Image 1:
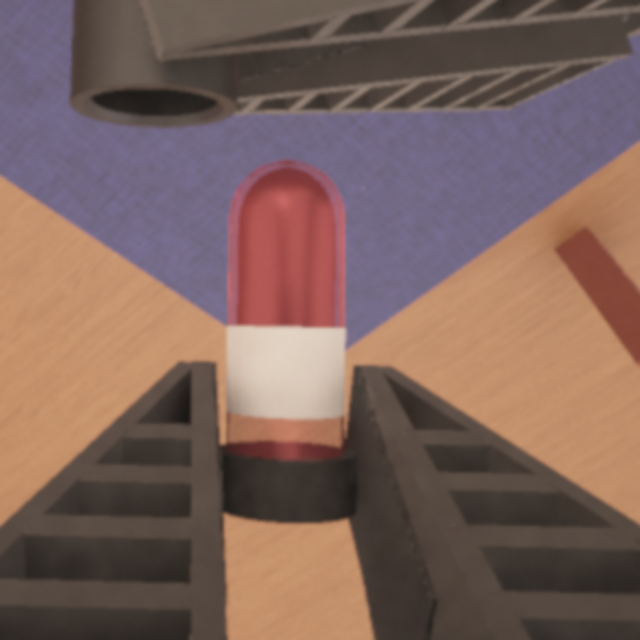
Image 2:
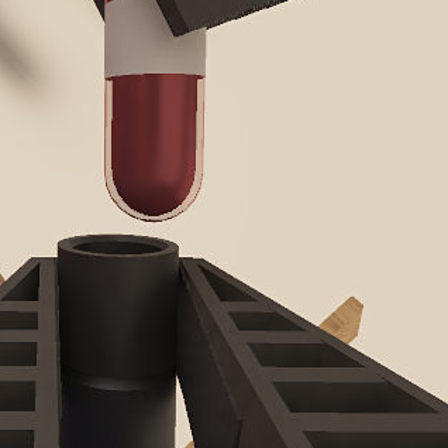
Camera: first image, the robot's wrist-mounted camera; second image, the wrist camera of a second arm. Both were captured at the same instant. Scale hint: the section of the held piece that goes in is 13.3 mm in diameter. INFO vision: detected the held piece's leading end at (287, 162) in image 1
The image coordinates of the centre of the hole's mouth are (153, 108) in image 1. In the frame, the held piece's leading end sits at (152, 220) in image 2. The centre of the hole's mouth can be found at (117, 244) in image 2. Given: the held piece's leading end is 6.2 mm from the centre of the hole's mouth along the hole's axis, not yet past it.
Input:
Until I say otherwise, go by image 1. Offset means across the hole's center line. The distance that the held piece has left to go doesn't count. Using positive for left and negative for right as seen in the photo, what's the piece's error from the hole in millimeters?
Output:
-16 mm
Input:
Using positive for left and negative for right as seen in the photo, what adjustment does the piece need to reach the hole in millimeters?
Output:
+16 mm
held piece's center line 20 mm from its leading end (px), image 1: (285, 333)
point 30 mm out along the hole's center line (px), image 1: (147, 362)
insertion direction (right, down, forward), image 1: [0.02, -1.00, 0.10]
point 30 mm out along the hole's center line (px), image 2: (118, 60)
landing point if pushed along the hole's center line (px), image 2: (151, 265)
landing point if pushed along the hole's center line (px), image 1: (287, 110)
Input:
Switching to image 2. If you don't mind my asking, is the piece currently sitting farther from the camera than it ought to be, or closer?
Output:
closer
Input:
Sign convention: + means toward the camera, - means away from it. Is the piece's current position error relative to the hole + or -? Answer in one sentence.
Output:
The error is +.
